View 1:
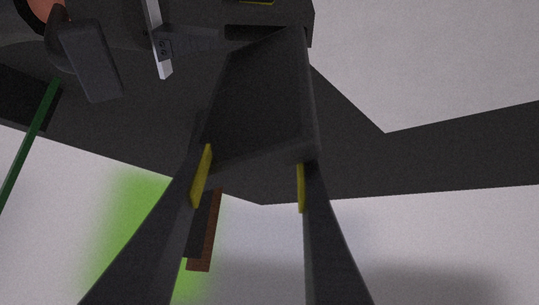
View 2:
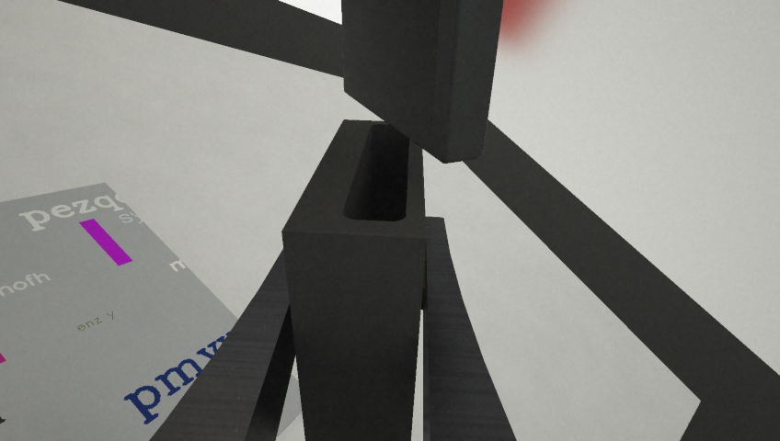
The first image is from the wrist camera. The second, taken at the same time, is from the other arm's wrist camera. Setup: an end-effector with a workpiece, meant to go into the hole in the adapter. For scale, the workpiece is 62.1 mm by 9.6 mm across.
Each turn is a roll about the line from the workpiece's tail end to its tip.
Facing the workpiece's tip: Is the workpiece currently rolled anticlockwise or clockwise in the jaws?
Clockwise
